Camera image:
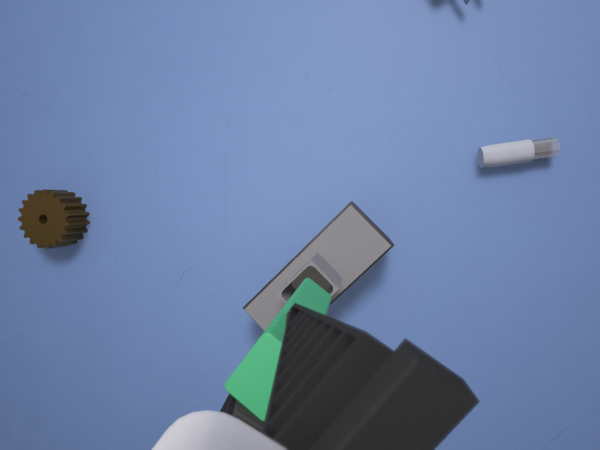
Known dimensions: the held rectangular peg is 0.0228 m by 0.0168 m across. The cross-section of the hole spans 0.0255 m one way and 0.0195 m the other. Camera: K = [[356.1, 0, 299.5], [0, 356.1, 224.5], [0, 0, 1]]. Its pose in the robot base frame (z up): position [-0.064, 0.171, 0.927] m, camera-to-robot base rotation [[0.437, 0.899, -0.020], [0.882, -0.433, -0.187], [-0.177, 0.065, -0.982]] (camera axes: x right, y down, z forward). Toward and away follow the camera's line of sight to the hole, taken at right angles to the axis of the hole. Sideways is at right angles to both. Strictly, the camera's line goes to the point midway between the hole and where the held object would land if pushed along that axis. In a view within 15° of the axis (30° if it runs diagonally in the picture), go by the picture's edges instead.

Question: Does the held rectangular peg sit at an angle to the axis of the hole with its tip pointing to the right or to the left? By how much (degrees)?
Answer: 0 degrees
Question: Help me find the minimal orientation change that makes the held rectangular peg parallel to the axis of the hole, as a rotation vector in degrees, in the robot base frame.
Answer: [0, 0, 0]
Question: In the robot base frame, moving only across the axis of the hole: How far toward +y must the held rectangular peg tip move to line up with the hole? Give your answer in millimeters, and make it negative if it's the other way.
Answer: -1.7
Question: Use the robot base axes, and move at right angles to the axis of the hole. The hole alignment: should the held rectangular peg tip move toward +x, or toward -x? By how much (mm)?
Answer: -x, 2.6 mm
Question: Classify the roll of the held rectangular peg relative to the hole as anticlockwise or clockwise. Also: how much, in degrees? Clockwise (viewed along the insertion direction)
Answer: anticlockwise, 8 degrees
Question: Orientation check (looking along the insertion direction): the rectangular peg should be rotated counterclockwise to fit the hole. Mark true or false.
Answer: False
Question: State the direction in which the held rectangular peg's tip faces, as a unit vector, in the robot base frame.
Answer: [0.00, -0.01, -1.00]
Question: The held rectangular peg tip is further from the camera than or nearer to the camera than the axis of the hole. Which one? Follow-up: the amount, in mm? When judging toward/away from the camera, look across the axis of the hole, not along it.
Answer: 0.0 mm
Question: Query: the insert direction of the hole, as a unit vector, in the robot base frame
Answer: [0.00, 0.00, -1.00]
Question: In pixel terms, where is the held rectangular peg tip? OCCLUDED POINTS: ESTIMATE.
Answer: [306, 303]
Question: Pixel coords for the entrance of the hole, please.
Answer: [307, 291]
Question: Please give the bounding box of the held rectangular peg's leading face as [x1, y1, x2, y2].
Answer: [282, 277, 332, 329]
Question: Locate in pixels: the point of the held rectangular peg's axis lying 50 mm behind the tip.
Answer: [286, 340]
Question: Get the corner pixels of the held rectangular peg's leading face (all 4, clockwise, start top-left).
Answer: [307, 277], [332, 296], [306, 329], [282, 309]
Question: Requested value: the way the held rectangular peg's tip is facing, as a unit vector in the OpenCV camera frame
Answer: [0.17, -0.06, 0.98]
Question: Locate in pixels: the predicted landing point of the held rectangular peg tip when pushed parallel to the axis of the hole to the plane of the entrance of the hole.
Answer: [311, 294]
